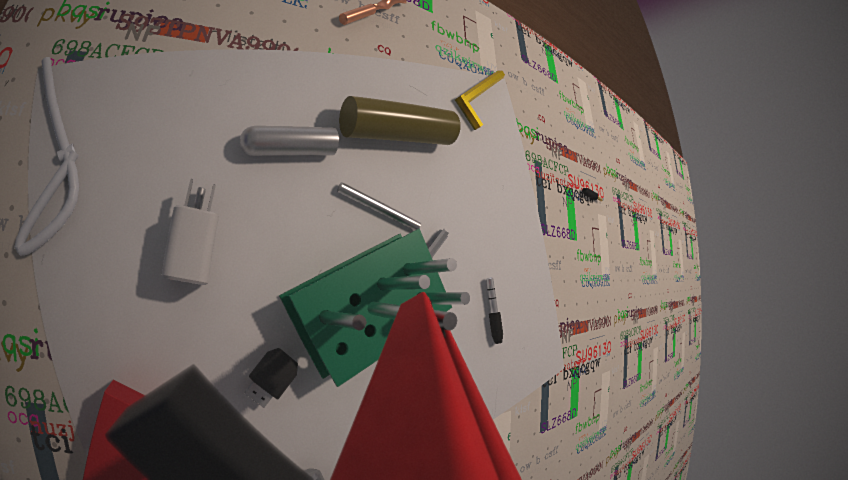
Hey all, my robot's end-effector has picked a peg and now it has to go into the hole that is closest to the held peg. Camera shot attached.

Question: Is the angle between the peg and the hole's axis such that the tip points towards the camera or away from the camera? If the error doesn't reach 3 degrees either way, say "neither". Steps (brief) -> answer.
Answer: If it were straight, the peg would be seen about 29° from end-on
It's seen about 28° from end-on
Its back end leans 29 - 28 = 1° towards the camera, so its tip points away from the camera
Final answer: neither

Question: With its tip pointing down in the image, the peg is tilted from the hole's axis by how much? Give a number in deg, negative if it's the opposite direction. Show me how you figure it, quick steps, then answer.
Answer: Tip at [373, 308]
50 mm back along its center line: [428, 317]
If it were straight, that would be at [431, 311]
The difference has a component of 6.3 px down in the image
At about 2.4 px/mm, that's 6.3 / 2.4 = 2.6 mm
Its back end leans asin(2.6 / 50) = 3° that way, so its tip points up in the image
Final answer: -3
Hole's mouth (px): [355, 300]
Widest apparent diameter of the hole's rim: 13 px
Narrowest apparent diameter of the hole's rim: 12 px
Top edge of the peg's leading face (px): [374, 301]
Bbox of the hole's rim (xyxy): [349, 293, 361, 306]
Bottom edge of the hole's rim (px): [355, 306]
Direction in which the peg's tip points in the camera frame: [-0.57, 0.07, 0.82]
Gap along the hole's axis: 18.3 mm
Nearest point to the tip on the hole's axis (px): [370, 300]
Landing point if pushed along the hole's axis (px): [358, 307]
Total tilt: 3 degrees
